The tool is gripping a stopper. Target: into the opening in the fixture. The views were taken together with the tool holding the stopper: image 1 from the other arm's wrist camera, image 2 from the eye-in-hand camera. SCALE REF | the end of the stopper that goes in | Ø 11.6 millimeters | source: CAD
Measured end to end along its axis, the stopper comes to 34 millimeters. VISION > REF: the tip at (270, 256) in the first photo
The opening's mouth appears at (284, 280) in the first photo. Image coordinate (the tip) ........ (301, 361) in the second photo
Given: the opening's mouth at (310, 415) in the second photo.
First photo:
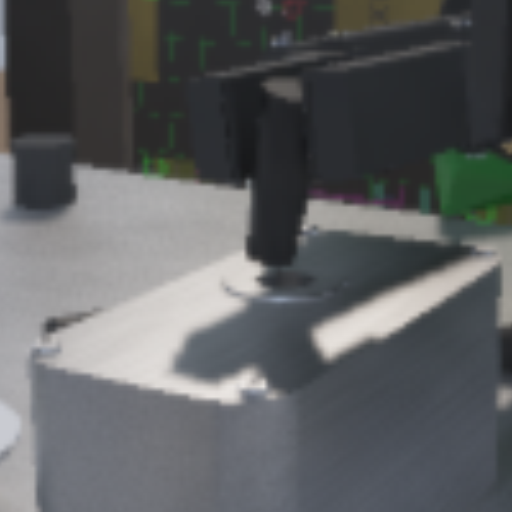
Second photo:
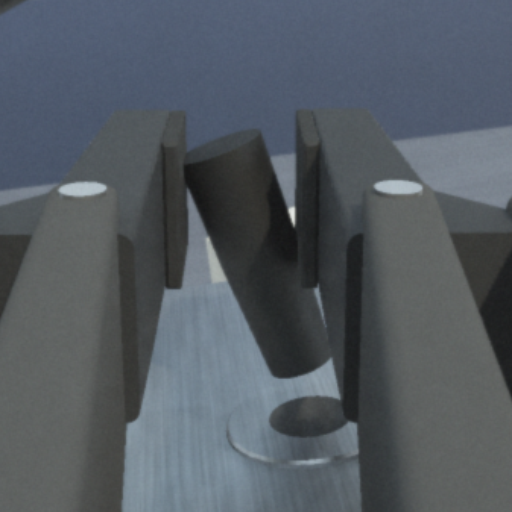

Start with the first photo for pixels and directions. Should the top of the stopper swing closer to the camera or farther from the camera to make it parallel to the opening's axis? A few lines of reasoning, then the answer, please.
If it were straight, the stopper would be seen about 75° from end-on
It's seen about 66° from end-on
Its top leans 75 - 66 = 9° closer to the camera, so its tip points farther from the camera
Answer: Farther
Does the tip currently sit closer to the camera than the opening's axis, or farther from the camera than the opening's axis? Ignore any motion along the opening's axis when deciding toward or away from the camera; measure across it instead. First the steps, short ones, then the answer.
The first photo: tip at (270, 256), opening at (284, 280)
The second photo: tip at (301, 361), opening at (310, 415)
Let g be the gap along the axis, d the offset away from the first photo's camera, and s the offset to the right in the first photo
s ≈ -2.8 mm
In the first photo it looks 4.5 mm out along the axis: 0.96 g + 0.28 d = 4.5
In the second photo it looks 7.8 mm out along the axis: 0.88 g - 0.39 d - 0.28 s = 7.8
Solving: g = 6.0 mm, d = -4.5 mm
Answer: Closer
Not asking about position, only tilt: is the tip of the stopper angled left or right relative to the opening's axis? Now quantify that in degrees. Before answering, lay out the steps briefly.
Tip at (270, 256)
30 mm back along its center line: (293, 109)
If it were straight, that would be at (267, 102)
The difference has a component of 26.5 px right
At about 5.38 px/mm, that's 26.5 / 5.38 = 4.9 mm
Its top leans asin(4.9 / 30) = 9° that way, so its tip points left
Answer: 9° left
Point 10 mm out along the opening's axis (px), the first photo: (284, 230)
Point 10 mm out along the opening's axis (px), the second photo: (302, 351)
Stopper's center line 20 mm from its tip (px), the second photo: (253, 237)
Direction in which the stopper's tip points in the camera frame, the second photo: [0.35, 0.91, 0.22]
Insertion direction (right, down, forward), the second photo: [0.14, 0.95, 0.27]
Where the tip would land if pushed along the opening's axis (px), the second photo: (306, 398)
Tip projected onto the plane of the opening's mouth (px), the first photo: (270, 286)
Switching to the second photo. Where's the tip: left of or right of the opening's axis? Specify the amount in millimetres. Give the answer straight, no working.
0.3 mm left
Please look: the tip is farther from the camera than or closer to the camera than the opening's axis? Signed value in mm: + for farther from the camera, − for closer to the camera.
5.2
